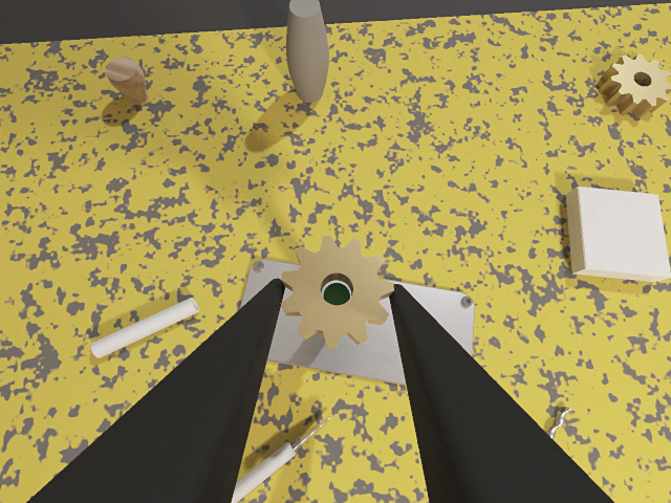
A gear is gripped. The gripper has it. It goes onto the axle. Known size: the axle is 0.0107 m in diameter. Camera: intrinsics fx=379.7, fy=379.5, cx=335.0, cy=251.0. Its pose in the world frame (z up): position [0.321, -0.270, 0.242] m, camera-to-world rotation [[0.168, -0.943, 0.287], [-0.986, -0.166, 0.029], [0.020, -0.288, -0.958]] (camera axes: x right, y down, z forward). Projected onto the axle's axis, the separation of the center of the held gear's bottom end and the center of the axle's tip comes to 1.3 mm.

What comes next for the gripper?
It's lined up and straight, so push it straight on.
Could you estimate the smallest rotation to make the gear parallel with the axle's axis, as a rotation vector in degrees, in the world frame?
[0, 0, 0]
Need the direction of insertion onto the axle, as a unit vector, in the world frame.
[0.00, 0.00, -1.00]
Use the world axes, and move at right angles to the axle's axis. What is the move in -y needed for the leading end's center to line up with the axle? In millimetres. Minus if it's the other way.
0.3
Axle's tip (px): (336, 295)
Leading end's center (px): (336, 295)
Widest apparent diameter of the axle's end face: 27 px
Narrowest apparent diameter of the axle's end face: 26 px
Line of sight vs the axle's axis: 10.2°
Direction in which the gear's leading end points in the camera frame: [-0.02, 0.29, 0.96]
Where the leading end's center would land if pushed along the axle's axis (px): (336, 295)
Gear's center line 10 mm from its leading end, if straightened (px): (336, 290)
